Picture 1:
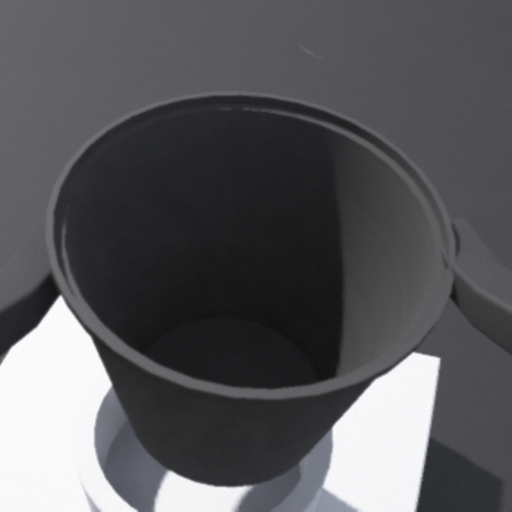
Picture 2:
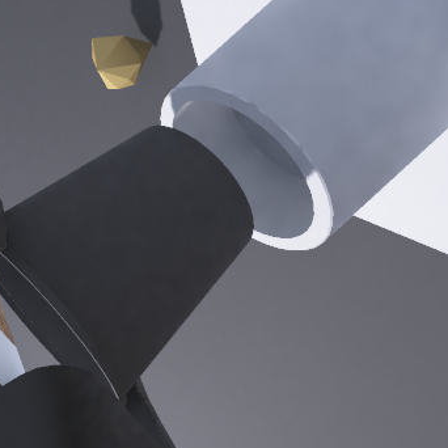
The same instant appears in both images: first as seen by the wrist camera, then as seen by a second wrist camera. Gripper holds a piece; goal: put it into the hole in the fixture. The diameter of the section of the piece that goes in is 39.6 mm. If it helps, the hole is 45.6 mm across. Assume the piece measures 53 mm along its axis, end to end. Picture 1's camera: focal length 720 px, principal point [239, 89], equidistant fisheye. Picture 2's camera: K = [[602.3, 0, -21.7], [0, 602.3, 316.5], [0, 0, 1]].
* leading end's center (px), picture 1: [226, 396]
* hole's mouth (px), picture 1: [202, 431]
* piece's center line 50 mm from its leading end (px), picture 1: [253, 229]
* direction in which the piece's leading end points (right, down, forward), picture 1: [-0.09, 0.80, 0.59]
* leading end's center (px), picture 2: [191, 189]
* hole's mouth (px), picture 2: [237, 172]
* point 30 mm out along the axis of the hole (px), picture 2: [153, 249]
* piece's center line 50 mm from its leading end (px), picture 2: [46, 313]
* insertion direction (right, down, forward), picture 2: [0.74, -0.67, 0.02]
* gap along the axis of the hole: 12 mm
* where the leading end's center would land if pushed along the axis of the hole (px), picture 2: [225, 158]
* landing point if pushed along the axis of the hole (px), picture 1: [224, 425]

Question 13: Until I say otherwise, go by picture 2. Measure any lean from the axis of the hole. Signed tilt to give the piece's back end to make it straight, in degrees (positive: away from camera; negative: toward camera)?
+3°

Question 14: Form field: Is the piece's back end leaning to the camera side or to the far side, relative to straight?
The back end leans 3° to the camera side.

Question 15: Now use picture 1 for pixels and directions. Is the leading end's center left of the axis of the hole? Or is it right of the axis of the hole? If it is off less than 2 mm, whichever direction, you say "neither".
right

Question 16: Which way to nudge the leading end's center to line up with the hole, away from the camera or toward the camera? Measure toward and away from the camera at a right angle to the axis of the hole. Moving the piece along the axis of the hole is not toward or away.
toward

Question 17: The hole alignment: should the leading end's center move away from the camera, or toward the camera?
toward
